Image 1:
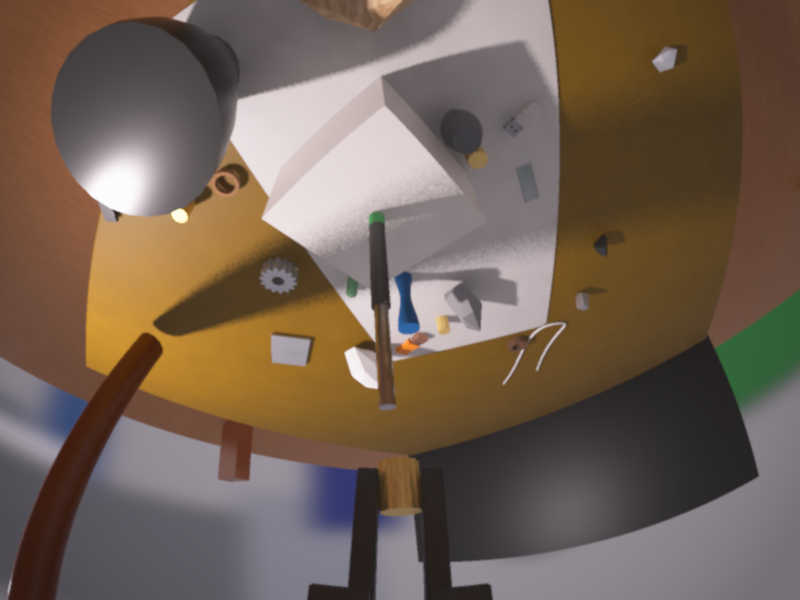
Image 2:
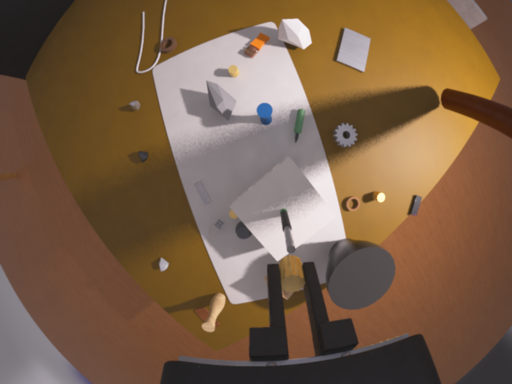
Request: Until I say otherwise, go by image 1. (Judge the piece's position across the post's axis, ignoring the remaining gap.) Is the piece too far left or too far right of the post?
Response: right
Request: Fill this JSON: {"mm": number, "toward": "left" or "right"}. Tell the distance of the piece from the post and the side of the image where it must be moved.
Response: {"mm": 2.4, "toward": "left"}
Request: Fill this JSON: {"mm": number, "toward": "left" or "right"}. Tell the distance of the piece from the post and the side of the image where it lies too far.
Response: {"mm": 2.4, "toward": "right"}
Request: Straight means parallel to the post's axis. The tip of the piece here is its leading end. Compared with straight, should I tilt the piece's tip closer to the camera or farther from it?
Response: Closer to the camera.
